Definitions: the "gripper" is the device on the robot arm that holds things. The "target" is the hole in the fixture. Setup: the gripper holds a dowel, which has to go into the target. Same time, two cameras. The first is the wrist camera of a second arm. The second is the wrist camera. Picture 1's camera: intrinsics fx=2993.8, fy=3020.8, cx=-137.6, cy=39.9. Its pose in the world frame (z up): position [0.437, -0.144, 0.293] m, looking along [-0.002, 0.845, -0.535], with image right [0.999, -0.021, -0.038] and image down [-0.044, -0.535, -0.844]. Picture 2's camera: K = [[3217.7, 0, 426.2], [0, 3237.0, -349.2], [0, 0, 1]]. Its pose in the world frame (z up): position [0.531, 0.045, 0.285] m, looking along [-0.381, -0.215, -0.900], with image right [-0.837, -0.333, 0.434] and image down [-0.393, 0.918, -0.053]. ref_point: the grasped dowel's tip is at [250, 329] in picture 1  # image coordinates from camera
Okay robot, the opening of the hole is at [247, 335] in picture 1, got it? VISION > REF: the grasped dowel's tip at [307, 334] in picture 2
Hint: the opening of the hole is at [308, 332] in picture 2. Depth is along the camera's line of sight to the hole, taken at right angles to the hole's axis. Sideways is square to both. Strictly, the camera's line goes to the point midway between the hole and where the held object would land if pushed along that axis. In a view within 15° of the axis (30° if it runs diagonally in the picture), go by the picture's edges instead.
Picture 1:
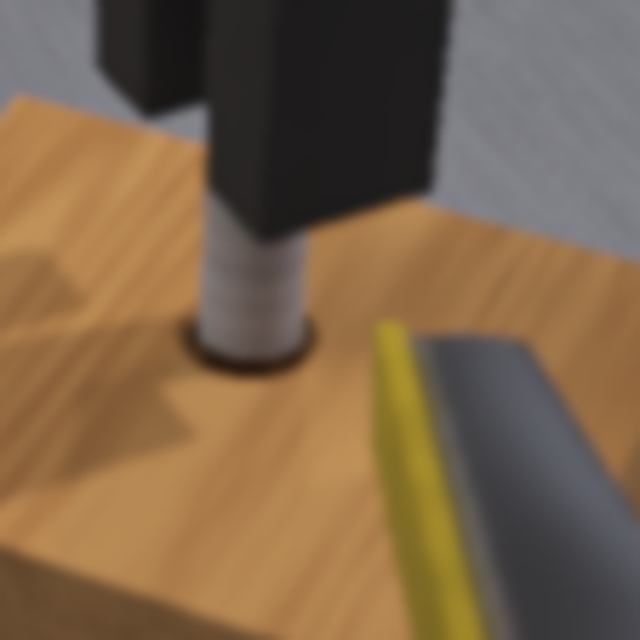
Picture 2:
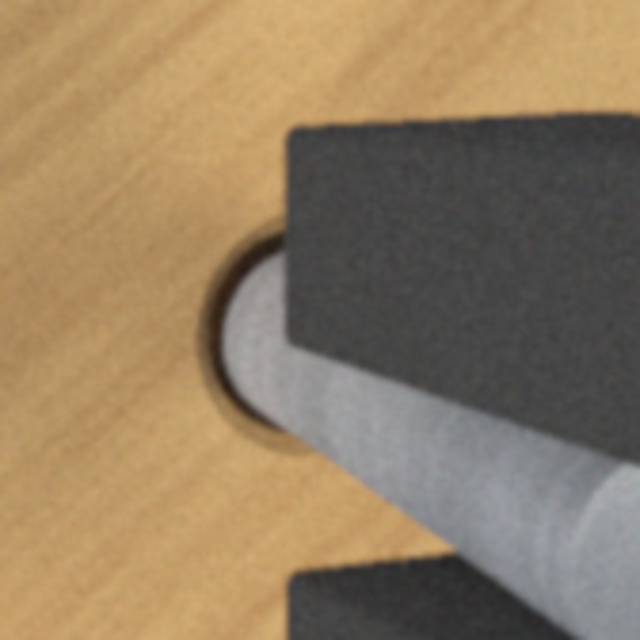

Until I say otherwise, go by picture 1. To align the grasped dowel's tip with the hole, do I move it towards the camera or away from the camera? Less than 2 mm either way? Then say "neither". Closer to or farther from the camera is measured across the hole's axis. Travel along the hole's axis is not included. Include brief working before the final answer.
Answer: Picture 1: tip at [250, 329], hole at [247, 335]
Picture 2: tip at [307, 334], hole at [308, 332]
Let g be the gap along the axis, d the offset away from picture 1's camera, and s the offset to the right in picture 1
s ≈ 0.3 mm
In picture 1 it looks 0.5 mm out along the axis: 0.79 g + 0.61 d = 0.5
In picture 2 it looks 0.1 mm across the axis (down is positive): 0.98 d - 0.17 s = 0.1
Solving: g = 0.5 mm, d = 0.2 mm
Final answer: neither
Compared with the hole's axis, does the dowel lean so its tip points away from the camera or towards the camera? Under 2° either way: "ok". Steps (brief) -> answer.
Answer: If it were straight, the dowel would be seen about 52° from end-on
It's seen about 58° from end-on
Its tail end leans 58 - 52 = 6° away from the camera, so its tip points towards the camera
Final answer: towards
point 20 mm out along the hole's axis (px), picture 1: [255, 124]
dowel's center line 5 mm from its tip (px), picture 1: [253, 274]
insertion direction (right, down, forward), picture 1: [0.04, 0.84, 0.53]
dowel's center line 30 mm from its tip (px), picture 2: [581, 505]
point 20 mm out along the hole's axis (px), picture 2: [502, 398]
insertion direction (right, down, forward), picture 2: [-0.43, 0.05, 0.90]
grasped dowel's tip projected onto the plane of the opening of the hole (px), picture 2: [303, 332]
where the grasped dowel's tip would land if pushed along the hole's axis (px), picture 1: [250, 334]
